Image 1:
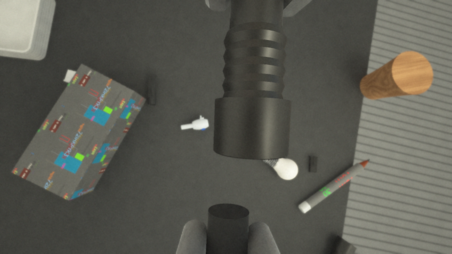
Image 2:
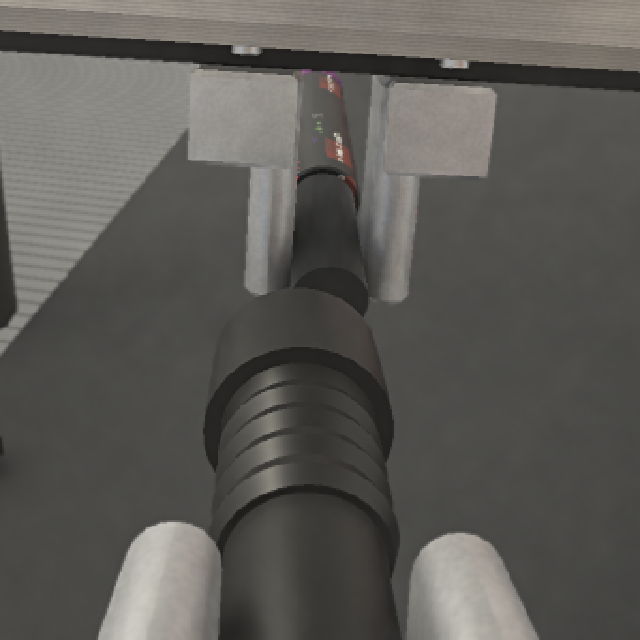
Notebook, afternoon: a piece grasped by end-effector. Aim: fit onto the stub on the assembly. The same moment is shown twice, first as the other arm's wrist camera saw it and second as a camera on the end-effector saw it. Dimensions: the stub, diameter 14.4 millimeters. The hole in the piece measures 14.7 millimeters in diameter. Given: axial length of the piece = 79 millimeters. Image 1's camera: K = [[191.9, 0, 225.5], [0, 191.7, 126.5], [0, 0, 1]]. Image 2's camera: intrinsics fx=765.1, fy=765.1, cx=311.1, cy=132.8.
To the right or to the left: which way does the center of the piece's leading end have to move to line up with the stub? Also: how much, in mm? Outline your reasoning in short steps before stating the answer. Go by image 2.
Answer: Leading end at (296, 362), stub at (329, 301)
Gap along the axis ≈ 21.1 mm
Pushed straight on, it lands at (296, 287)
Its miss has a component of 32.3 px to the left
Scale that way ≈ 5.53 px/mm
Offset = 32.3 / 5.53 = 5.8 mm
Final answer: Right, 5.8 mm
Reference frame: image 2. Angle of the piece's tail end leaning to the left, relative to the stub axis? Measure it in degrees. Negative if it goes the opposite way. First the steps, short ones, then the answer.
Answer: Leading end at (296, 362)
30 mm back along its center line: (302, 500)
If it were straight, that would be at (295, 523)
The difference has a component of 8.0 px to the right
At about 8.54 px/mm, that's 8.0 / 8.54 = 0.9 mm
Its tail end leans asin(0.9 / 30) = 2° that way, so its leading end points to the left
Final answer: -2
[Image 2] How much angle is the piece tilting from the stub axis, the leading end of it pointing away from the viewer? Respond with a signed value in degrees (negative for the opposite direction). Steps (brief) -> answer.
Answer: If it were straight, the piece would be seen about 37° from end-on
It's seen about 31° from end-on
Its tail end leans 37 - 31 = 6° toward the viewer, so its leading end points away from the viewer
Final answer: 6
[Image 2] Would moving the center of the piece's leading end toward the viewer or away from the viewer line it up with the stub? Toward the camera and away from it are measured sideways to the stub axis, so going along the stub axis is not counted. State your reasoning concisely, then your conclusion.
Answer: Image 2: leading end at (296, 362), stub at (329, 301)
Image 1: leading end at (249, 151), stub at (228, 210)
Let g be the gap along the axis, d the offset away from image 2's camera, and s the offset to the right in image 2
s ≈ -5.8 mm
In image 2 it looks 8.8 mm out along the axis: 0.55 g + 0.84 d + 0.03 s = 8.8
In image 1 it looks 19.1 mm out along the axis: 0.94 g + 0.34 d - 0.06 s = 19.1
Solving: g = 21.1 mm, d = -3.1 mm
Final answer: Away
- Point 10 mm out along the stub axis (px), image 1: (230, 181)
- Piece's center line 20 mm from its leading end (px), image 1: (252, 93)
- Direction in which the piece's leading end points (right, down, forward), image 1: [-0.04, 1.00, 0.06]
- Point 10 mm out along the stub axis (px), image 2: (331, 334)
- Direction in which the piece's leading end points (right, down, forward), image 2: [-0.04, -0.25, 0.97]
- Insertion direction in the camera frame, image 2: [-0.02, -0.35, 0.93]
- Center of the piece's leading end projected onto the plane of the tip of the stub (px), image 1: (247, 213)
